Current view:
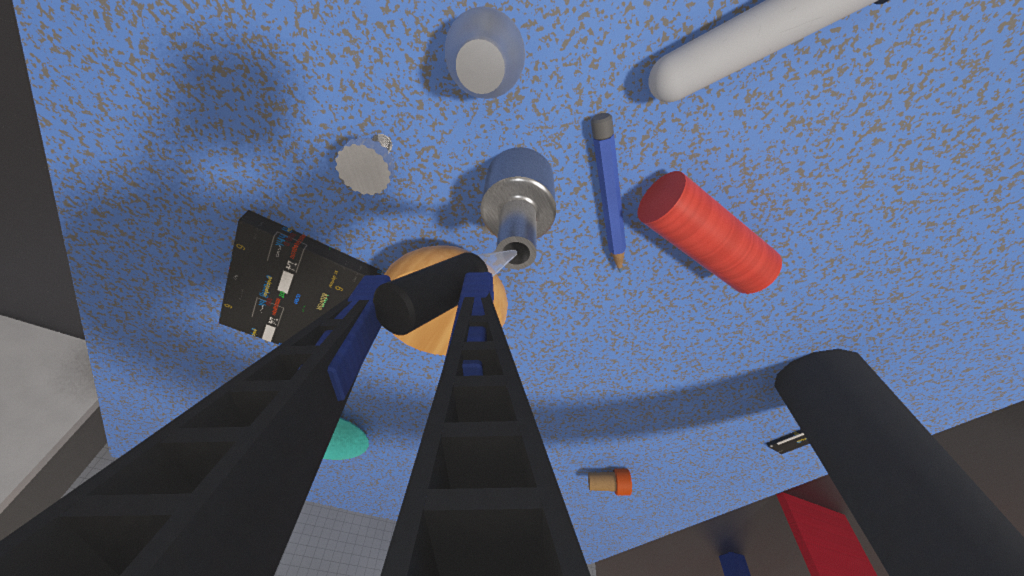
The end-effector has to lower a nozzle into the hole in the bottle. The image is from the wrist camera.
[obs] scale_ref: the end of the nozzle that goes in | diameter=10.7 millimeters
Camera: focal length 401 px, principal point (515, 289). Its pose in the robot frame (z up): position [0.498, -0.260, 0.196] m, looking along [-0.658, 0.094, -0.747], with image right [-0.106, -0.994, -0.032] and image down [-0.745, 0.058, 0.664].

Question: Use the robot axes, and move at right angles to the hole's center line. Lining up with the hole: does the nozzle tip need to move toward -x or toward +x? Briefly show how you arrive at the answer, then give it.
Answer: Move to the right ≈ 0.6 mm, along [-0.15, -0.99, 0.00]
Move away from the viewer ≈ 9.2 mm, along [-0.99, 0.15, 0.00]
x: 0.6 × -0.15 + 9.2 × -0.99 = -9.2 mm
Answer: -x

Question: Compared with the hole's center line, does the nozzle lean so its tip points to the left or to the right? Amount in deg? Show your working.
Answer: Tip at (514, 252)
50 mm back along its center line: (427, 293)
If it were straight, that would be at (508, 360)
The difference has a component of 82.9 px to the left
At about 3.7 px/mm, that's 82.9 / 3.7 = 22.4 mm
Its rear end leans asin(22.4 / 50) = 27° that way, so its tip points to the right
Answer: Right, 27°

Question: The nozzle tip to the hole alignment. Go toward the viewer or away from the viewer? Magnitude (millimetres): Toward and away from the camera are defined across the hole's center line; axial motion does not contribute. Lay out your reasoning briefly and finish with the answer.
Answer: Tip at (514, 252), hole at (516, 253)
Gap along the axis ≈ 11.8 mm
Pushed straight in, it lands at (515, 234)
Its miss has a component of 18.9 px toward the viewer
Scale that way ≈ 2.06 px/mm
Offset = 18.9 / 2.06 = 9.2 mm
Answer: Away, 9.2 mm

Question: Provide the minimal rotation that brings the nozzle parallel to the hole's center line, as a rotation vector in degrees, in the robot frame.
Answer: [24, -23, 0]

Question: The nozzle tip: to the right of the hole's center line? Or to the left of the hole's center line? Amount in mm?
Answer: Left, 0.6 mm

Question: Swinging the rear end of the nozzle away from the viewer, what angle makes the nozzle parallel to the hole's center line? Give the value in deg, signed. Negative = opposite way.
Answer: 21

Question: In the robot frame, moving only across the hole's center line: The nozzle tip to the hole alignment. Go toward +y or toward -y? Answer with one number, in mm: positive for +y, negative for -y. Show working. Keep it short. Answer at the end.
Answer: Move to the right ≈ 0.6 mm, along [-0.15, -0.99, 0.00]
Move away from the viewer ≈ 9.2 mm, along [-0.99, 0.15, 0.00]
y: 0.6 × -0.99 + 9.2 × 0.15 = 0.8 mm
Answer: 0.8

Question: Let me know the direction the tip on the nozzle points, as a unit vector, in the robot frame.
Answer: [-0.38, -0.40, -0.84]
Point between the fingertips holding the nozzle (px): (429, 287)
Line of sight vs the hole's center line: 37°
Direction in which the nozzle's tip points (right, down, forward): [0.46, -0.30, 0.84]
